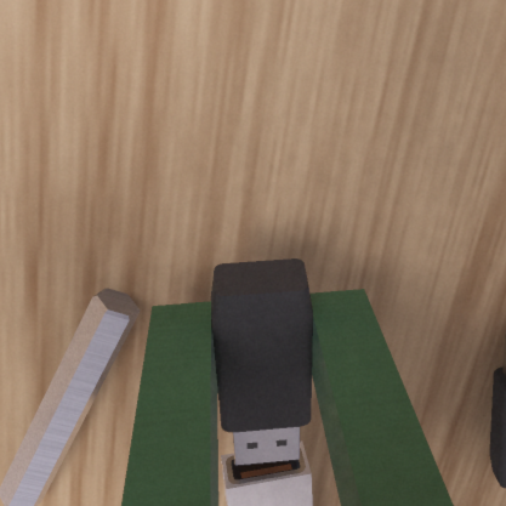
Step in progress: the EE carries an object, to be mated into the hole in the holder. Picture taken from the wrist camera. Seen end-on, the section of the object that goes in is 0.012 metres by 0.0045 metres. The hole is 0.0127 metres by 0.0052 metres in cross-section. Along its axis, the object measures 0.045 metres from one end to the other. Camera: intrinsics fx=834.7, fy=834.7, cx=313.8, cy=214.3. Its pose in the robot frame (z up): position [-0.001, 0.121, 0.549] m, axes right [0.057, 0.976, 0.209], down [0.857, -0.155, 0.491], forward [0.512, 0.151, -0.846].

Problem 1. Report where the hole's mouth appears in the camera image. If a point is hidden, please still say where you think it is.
[265, 464]
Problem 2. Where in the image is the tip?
[266, 452]
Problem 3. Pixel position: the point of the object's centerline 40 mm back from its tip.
[261, 299]
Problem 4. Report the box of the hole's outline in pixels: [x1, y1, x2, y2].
[230, 448, 301, 480]
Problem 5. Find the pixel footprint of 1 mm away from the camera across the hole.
4.0
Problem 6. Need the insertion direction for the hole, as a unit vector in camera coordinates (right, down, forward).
[0.02, 0.86, 0.51]
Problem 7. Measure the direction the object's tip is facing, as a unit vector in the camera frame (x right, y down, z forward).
[-0.01, 0.78, 0.63]
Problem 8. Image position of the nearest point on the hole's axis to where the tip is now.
[264, 449]
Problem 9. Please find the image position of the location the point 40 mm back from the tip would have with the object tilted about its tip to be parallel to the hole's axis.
[253, 275]
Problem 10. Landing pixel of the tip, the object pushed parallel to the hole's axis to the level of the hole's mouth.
[267, 467]
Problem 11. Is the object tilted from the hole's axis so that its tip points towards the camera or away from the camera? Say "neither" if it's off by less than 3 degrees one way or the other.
away
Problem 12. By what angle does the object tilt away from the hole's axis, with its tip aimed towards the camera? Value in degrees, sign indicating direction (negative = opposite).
-8.8
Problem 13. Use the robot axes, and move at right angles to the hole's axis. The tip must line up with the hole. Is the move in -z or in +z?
-z
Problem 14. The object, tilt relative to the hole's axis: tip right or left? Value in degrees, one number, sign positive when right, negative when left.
-1.3
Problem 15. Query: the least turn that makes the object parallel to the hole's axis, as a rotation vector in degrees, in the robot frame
[0, -9, 0]
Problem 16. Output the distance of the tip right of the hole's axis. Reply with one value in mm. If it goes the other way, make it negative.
0.4
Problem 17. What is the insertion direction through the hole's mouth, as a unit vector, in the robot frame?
[1.00, -0.03, 0.00]
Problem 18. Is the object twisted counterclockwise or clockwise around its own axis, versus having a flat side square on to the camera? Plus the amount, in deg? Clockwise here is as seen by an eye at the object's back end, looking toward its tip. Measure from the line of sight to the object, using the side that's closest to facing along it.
counterclockwise, 2.6 degrees
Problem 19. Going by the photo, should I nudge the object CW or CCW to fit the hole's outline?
Nudge it 5.2° CCW.
